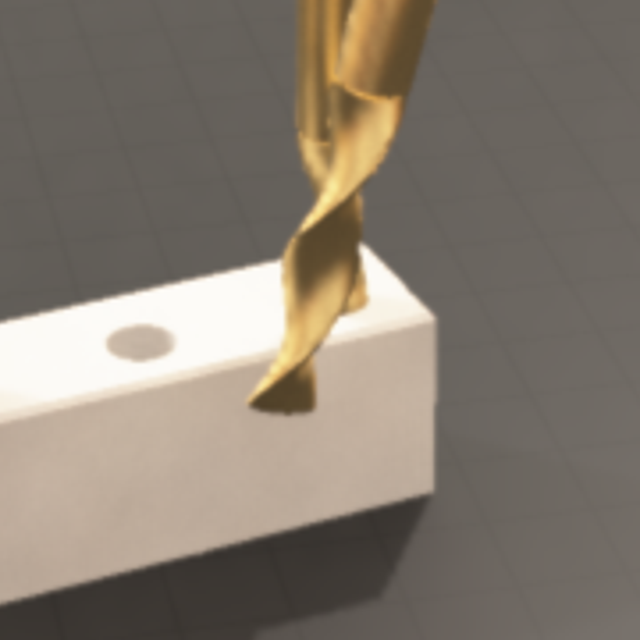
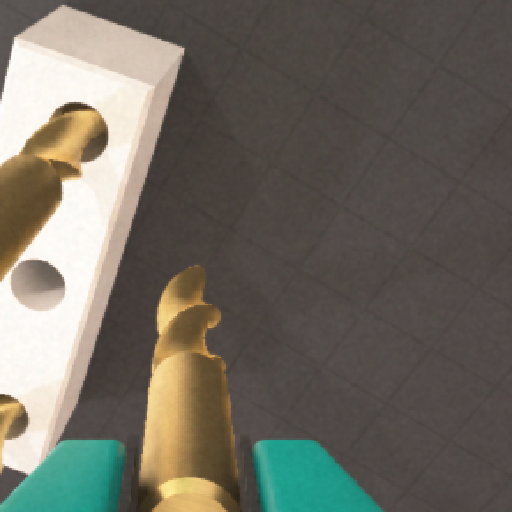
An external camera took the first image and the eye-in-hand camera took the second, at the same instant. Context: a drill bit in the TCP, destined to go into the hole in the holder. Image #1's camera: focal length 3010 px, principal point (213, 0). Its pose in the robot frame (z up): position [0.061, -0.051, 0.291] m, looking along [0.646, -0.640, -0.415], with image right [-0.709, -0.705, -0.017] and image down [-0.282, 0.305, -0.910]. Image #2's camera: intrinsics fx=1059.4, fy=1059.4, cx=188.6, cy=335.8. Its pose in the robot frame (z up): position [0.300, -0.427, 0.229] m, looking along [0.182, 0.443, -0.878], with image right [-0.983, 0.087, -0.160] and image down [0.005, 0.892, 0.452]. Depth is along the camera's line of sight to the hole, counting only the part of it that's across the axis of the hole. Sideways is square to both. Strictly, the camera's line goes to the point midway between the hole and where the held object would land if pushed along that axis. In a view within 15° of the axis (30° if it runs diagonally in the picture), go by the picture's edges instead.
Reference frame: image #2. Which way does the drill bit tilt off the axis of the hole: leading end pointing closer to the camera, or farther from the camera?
farther
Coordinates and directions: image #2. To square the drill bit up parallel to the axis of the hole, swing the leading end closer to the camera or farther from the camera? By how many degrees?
14° closer
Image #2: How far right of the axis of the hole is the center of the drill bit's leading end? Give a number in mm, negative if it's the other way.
27.8
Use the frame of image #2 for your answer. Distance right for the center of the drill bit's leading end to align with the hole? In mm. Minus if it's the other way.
-27.8
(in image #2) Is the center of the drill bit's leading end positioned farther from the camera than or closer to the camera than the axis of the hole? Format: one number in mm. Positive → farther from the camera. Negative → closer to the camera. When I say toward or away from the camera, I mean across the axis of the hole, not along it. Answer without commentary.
-16.8
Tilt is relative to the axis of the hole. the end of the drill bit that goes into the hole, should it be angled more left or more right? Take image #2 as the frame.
right
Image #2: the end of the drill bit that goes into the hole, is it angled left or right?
left
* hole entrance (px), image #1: (141, 342)
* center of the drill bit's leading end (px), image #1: (281, 405)
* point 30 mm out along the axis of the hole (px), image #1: (136, 180)
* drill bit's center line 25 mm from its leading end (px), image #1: (319, 269)
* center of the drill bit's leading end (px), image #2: (189, 291)
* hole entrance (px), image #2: (37, 285)
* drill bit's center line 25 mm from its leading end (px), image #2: (189, 326)
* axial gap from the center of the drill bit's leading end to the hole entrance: 2.4 mm
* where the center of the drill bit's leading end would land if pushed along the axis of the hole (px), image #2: (190, 286)
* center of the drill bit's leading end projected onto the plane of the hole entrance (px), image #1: (281, 418)
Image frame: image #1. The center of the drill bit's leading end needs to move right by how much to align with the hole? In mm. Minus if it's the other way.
-22.2
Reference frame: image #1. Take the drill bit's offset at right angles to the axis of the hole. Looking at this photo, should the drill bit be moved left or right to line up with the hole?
It should be moved left.
